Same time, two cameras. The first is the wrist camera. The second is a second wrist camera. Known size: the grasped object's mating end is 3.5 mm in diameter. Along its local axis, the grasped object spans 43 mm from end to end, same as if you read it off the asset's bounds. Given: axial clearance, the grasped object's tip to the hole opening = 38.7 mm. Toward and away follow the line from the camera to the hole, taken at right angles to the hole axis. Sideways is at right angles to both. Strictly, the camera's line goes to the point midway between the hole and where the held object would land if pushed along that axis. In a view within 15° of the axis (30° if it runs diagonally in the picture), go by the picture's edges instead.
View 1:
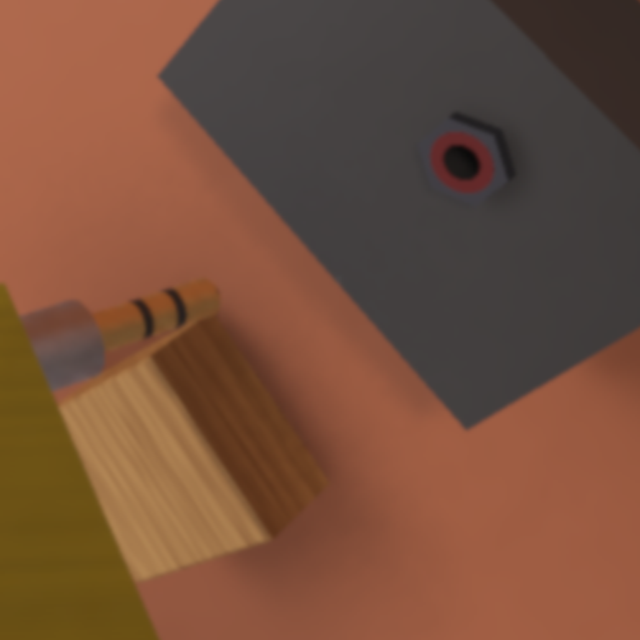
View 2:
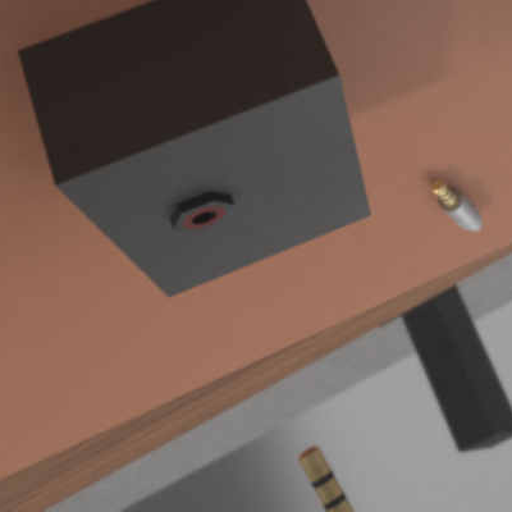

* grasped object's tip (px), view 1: (212, 294)
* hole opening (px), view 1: (461, 162)
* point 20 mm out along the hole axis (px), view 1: (366, 236)
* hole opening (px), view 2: (204, 217)
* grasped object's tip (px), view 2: (306, 450)
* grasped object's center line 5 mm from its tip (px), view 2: (323, 481)
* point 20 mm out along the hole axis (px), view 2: (244, 332)
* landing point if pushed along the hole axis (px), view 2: (225, 220)
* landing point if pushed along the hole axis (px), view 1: (418, 144)

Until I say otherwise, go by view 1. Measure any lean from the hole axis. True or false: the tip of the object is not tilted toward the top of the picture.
True

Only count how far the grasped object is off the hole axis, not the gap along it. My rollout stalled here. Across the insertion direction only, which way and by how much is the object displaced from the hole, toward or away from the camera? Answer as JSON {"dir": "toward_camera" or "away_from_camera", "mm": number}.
{"dir": "away_from_camera", "mm": 3}

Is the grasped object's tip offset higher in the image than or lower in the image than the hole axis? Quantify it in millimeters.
higher, 4 mm

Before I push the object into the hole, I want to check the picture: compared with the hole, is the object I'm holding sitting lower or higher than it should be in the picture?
higher

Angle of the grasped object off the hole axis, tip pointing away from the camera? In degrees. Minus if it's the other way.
-9
